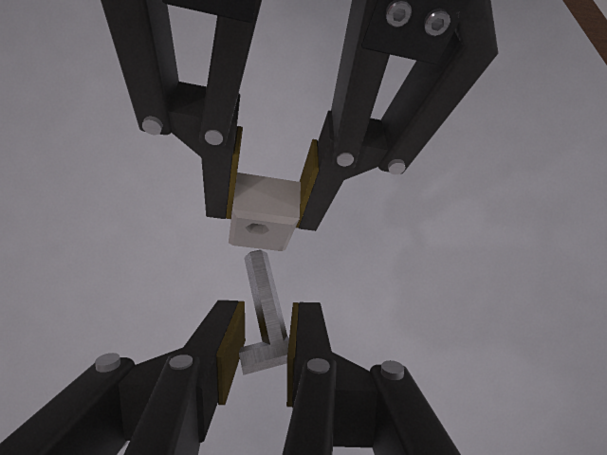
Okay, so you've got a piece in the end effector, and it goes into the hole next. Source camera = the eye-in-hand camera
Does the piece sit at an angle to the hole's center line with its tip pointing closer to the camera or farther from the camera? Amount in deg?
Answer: 2° closer

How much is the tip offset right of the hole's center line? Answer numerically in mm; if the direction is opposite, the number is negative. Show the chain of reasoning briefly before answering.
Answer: Tip at (255, 254), hole at (257, 229)
Gap along the axis ≈ 9.0 mm
Pushed straight in, it lands at (257, 229)
Its miss has a component of 0.4 px right
Scale that way ≈ 3.05 px/mm
Offset = 0.4 / 3.05 = 0.1 mm
Answer: 0.1

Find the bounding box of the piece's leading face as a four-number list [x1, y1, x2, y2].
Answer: [245, 249, 264, 258]

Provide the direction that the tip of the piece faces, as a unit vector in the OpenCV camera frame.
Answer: [-0.26, -0.88, 0.40]

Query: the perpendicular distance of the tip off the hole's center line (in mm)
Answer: 0.1
